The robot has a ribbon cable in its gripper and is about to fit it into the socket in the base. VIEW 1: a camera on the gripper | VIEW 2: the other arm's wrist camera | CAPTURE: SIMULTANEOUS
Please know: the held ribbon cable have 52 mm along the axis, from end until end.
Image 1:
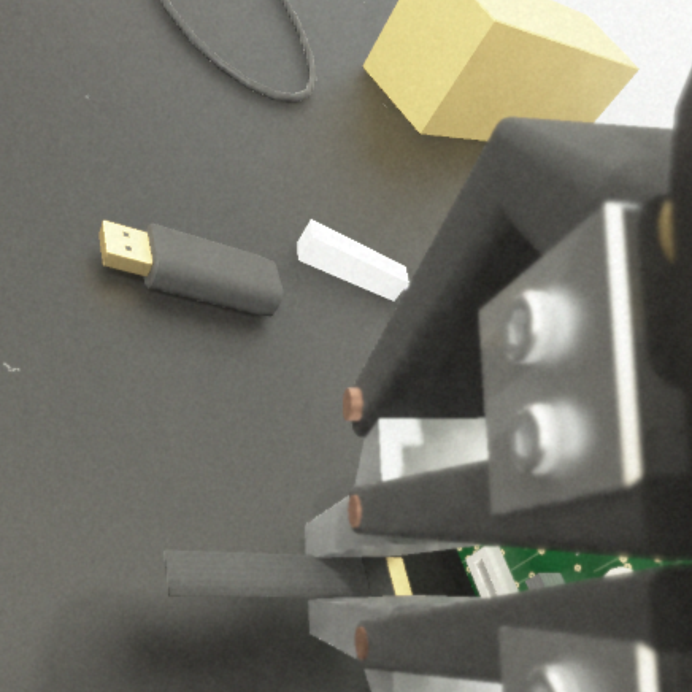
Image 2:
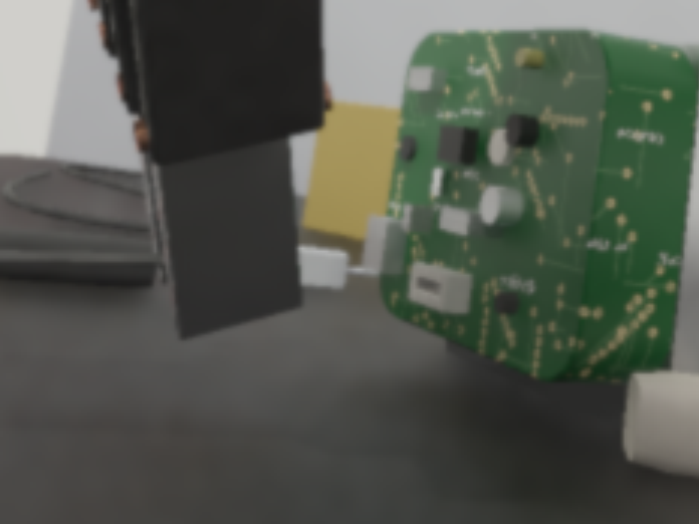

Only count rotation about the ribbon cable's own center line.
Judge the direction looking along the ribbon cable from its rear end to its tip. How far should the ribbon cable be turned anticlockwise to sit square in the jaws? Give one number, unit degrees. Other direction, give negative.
-23
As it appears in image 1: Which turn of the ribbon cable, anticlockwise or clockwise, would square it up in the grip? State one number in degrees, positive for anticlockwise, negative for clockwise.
-23
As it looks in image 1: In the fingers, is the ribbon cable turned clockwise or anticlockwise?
Anticlockwise
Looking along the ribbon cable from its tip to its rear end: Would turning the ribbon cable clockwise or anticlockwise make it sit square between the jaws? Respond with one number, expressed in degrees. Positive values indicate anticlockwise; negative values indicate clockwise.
23
